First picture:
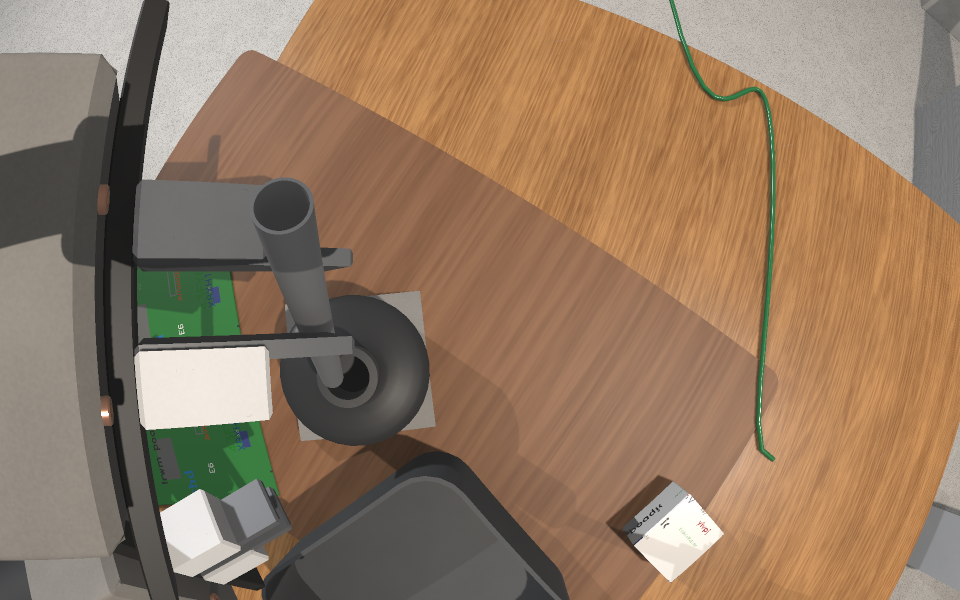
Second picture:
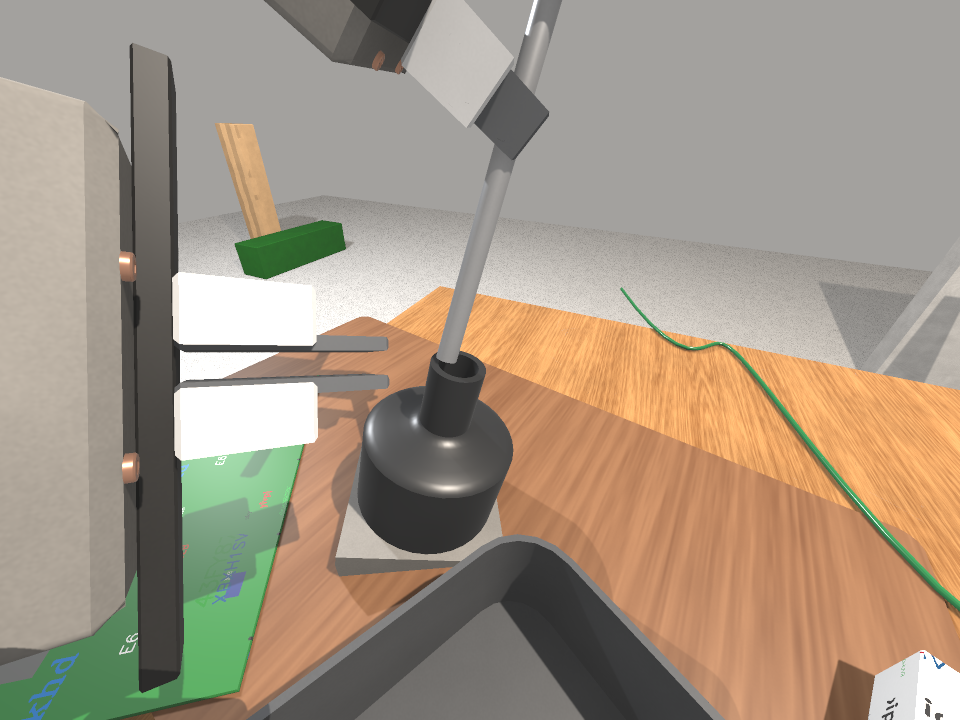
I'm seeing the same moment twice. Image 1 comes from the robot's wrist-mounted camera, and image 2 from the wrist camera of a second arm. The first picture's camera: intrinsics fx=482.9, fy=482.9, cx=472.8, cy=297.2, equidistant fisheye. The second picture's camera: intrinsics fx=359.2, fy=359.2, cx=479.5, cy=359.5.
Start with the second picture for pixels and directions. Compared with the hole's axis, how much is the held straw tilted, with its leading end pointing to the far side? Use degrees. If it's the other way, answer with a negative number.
-14
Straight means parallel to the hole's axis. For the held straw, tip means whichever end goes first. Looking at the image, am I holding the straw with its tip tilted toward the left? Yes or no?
Yes
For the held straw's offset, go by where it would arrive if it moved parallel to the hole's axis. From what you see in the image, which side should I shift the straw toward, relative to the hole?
The right
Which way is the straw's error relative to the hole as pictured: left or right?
Left
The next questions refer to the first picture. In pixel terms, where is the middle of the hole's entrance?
[347, 377]
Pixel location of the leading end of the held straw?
[332, 376]
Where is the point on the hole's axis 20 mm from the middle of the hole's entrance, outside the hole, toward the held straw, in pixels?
[342, 381]
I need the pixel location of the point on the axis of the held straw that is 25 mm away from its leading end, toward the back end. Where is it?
[328, 364]
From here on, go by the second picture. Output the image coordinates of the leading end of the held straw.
[446, 359]
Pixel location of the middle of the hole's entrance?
[458, 365]
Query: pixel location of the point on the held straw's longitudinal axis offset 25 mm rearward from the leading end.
[462, 302]
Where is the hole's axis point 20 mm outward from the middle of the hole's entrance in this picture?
[469, 324]
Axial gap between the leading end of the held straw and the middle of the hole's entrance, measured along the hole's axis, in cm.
0.2 cm
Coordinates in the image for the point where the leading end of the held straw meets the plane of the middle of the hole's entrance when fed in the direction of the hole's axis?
[445, 362]
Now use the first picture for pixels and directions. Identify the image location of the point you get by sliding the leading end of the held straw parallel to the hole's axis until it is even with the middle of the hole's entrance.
[332, 376]
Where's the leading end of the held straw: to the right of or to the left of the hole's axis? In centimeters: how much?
Left, 0.6 cm
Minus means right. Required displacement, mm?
-6 mm
